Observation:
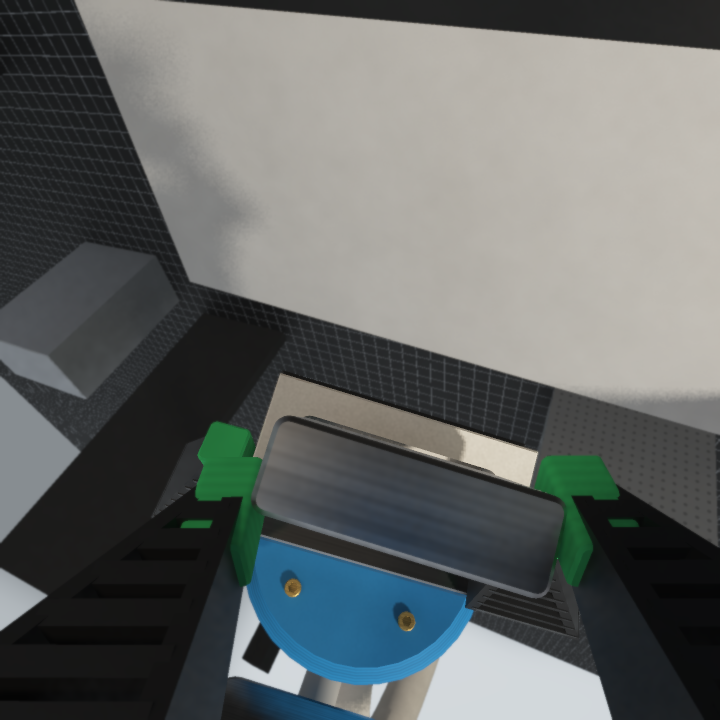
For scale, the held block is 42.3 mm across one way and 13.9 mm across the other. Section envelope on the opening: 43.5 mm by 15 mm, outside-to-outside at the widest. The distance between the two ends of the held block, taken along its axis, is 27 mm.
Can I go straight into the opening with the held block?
Yes. It's lined up and straight, so push it straight in.
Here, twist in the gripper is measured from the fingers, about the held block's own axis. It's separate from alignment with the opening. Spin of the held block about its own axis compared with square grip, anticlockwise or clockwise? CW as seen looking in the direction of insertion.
clockwise
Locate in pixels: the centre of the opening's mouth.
(390, 478)
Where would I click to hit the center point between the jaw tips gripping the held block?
(401, 475)
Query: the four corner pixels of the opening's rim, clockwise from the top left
(300, 412), (500, 473), (482, 545), (278, 483)
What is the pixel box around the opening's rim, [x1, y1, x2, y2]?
[278, 412, 500, 545]
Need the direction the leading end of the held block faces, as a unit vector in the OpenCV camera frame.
[-0.03, 0.13, 0.99]
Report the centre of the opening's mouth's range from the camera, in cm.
10.3 cm
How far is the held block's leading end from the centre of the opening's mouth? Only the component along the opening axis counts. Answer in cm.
Hard to tell when looking along the axis: about 0.00 to 0.90 cm. A side view would help.
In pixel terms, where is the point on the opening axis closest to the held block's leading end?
(394, 482)
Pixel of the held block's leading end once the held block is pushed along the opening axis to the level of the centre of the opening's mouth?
(388, 477)
